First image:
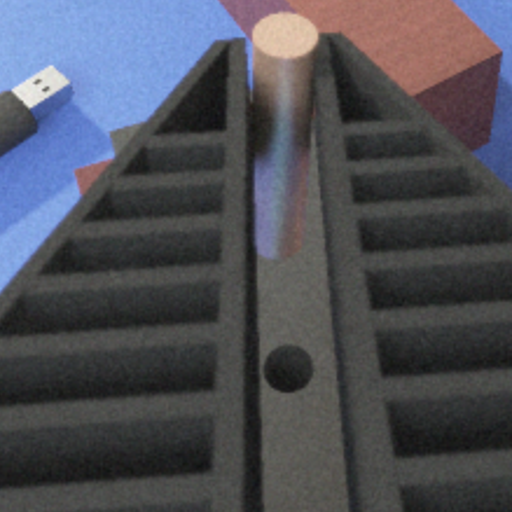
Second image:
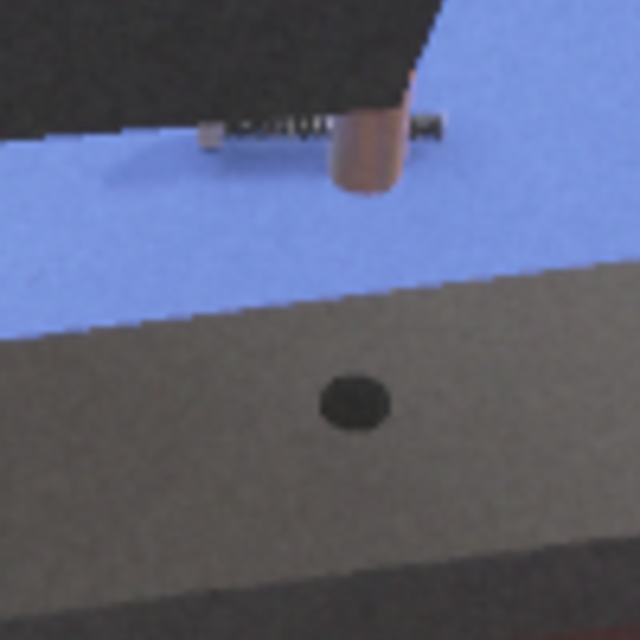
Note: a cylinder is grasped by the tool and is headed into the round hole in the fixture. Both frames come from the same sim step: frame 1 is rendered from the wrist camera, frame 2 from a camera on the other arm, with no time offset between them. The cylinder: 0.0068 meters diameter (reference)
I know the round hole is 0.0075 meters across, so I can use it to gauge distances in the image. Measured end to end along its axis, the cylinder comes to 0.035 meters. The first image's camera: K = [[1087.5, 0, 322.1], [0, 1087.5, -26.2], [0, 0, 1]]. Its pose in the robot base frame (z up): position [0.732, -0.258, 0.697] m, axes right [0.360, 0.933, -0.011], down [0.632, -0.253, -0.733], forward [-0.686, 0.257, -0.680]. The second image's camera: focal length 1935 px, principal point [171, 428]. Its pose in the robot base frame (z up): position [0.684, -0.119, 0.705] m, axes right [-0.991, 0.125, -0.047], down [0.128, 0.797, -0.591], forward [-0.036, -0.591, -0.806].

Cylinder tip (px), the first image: [277, 236]
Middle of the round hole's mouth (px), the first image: [288, 368]
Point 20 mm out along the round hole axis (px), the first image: [283, 296]
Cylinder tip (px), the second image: [364, 166]
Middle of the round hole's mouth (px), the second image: [355, 403]
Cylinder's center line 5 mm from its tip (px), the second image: [368, 129]
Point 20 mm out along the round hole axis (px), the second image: [361, 275]
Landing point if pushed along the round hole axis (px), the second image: [353, 400]
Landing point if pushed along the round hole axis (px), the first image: [286, 369]
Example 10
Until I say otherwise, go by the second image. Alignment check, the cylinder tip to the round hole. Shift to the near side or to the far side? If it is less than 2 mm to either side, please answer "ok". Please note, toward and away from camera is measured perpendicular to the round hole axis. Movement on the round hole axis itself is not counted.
ok
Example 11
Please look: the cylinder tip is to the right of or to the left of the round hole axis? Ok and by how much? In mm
0.2 mm left
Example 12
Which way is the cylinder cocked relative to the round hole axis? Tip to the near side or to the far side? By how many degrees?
4 deg to the far side
